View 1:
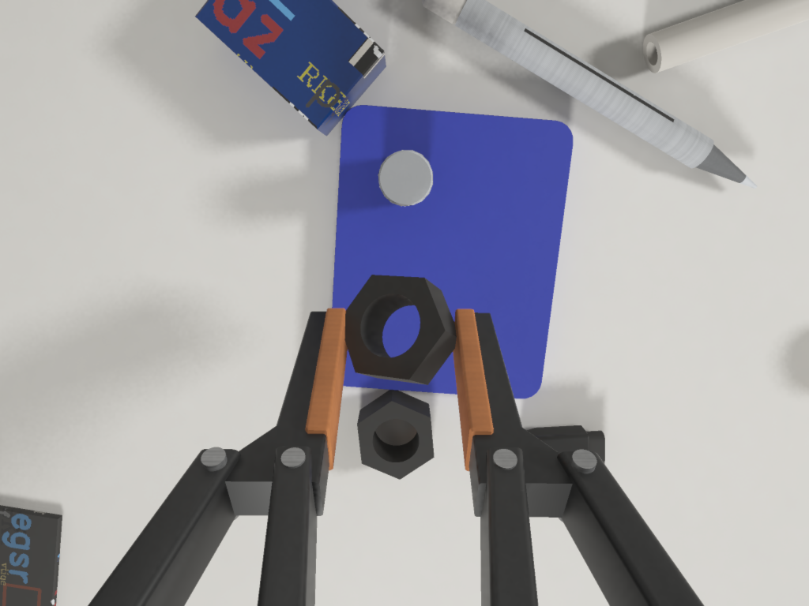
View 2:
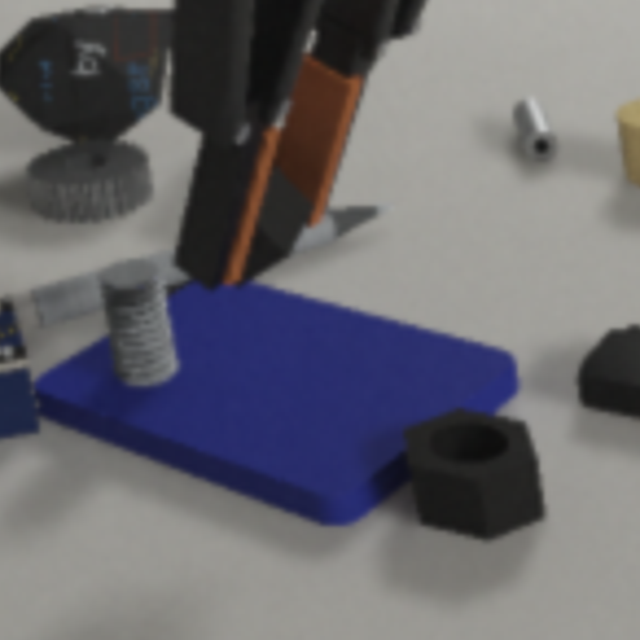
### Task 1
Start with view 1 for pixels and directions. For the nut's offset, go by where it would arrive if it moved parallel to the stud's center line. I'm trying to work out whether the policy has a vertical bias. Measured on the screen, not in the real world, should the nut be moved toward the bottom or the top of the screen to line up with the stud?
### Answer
Top
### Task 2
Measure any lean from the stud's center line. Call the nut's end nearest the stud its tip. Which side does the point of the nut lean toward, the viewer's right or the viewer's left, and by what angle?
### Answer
The viewer's right, 23°
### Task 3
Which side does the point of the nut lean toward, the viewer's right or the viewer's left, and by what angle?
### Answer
The viewer's right, 23°
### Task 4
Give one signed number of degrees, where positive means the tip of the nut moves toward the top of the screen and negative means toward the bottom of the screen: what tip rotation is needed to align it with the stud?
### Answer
23
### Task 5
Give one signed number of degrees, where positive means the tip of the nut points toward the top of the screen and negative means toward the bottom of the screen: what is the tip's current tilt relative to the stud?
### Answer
-23
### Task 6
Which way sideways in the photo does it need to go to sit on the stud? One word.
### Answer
left
